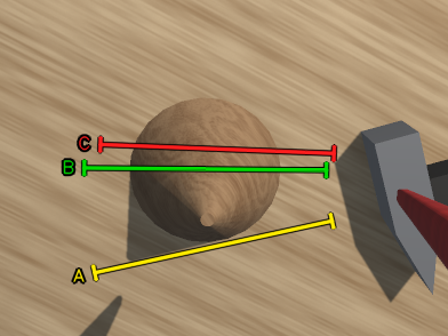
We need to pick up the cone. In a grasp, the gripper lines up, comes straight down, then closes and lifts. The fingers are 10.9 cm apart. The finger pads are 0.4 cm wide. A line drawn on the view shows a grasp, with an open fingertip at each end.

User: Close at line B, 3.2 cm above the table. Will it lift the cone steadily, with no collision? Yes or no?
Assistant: No
